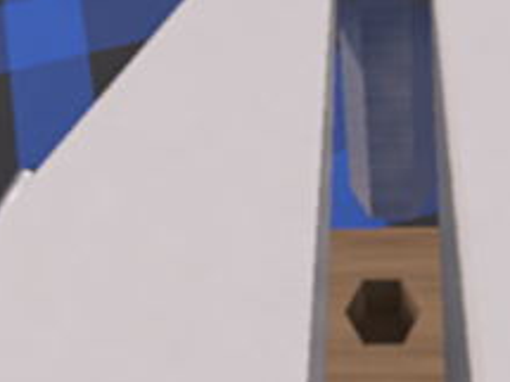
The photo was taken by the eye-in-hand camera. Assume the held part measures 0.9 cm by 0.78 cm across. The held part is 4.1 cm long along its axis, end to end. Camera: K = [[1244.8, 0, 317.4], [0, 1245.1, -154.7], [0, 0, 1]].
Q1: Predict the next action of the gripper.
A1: Tilt the held part's tail end 7° towards the camera, pivoting on its leading end. Shift the held part 1 mm left and 2 mm towards the camera. Then push it straight in.
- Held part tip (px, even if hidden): (392, 190)
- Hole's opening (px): (382, 311)
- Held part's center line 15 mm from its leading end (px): (389, 103)
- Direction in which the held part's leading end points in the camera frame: [0.06, 0.76, 0.65]
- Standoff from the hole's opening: 28 mm
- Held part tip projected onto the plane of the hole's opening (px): (393, 295)
